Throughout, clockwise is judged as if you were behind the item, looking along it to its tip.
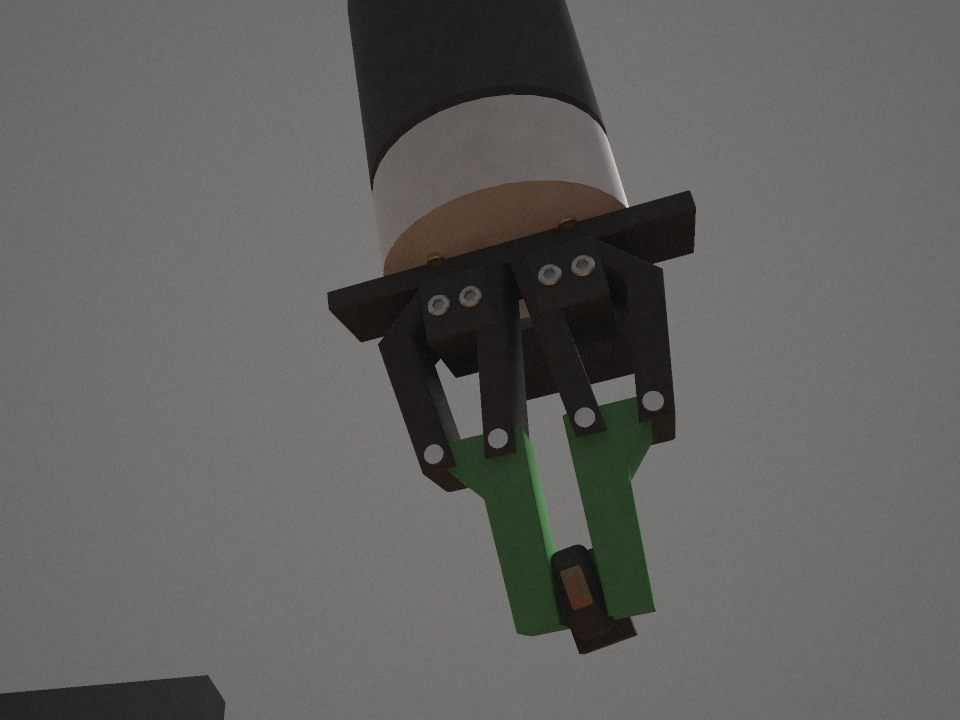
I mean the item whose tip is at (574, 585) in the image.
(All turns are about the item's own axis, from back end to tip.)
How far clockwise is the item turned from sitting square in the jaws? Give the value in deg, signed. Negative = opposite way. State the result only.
8
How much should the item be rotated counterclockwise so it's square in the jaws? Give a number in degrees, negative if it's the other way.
8
